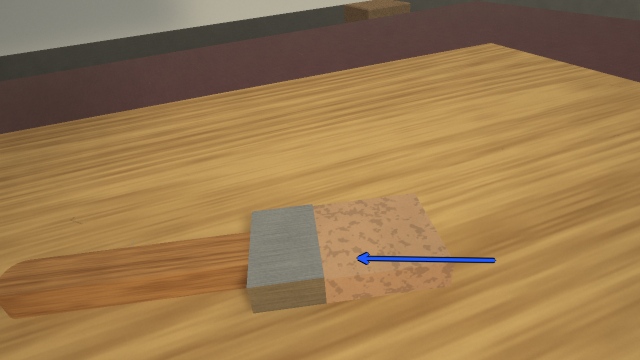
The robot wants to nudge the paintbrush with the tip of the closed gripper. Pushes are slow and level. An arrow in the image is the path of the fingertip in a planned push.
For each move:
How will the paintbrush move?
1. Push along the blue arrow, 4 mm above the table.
It slides along with almost no turn.
